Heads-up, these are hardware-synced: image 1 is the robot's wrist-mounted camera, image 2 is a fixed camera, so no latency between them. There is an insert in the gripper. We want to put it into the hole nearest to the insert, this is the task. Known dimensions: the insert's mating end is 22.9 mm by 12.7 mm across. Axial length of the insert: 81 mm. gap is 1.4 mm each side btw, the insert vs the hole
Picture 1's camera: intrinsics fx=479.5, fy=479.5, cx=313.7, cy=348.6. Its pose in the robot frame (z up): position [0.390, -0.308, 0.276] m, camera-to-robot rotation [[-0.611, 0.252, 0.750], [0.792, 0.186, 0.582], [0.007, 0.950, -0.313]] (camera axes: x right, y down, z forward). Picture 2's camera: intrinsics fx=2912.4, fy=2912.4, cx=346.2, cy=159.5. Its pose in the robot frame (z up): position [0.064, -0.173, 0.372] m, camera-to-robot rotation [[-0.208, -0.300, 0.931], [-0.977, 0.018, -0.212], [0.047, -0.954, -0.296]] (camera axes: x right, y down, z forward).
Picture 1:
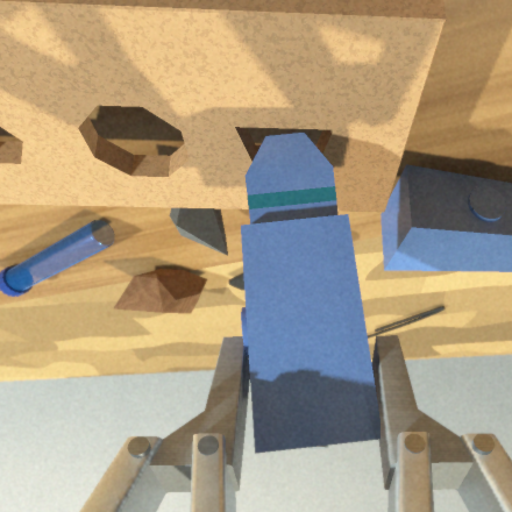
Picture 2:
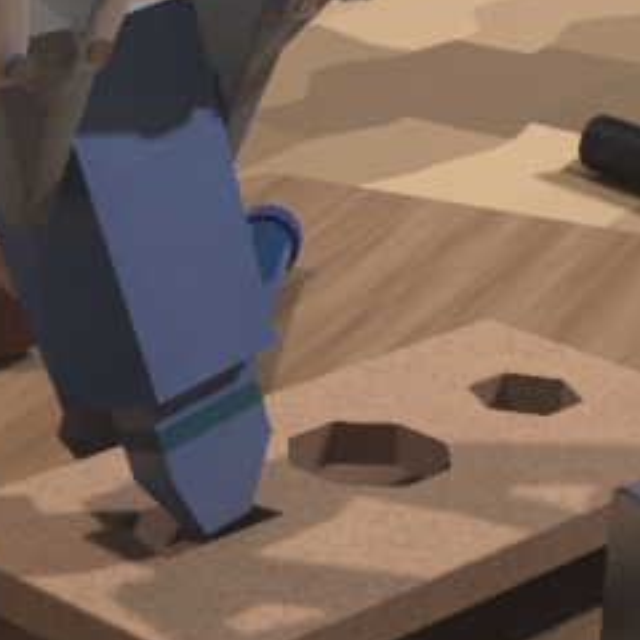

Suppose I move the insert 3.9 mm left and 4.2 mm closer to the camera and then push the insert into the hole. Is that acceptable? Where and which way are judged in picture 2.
No. That move goes the wrong way. Swing the insert's tail end 19.1 deg right and 9.8 deg closer to the camera, pivoting on its tip. Roll it 2.5 deg clockwise, as seen from its tail end. Move the insert 3.9 mm left and 4.2 mm farther from the camera. Then slide it straight in.
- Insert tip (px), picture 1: (285, 138)
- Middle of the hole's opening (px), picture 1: (284, 148)
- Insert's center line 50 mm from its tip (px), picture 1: (305, 322)
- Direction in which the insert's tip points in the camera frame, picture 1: [-0.11, -0.99, -0.04]
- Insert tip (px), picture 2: (216, 523)
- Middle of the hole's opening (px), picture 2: (192, 520)
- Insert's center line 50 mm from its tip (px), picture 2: (121, 223)
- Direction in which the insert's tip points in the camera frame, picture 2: [0.29, 0.95, 0.14]
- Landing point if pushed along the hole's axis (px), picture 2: (216, 532)
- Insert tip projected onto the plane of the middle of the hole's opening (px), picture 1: (285, 134)

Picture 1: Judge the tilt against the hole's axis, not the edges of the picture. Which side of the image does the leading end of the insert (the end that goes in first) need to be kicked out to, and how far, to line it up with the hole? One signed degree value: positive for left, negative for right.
-7.1°

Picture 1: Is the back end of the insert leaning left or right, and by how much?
Right, 7.1°
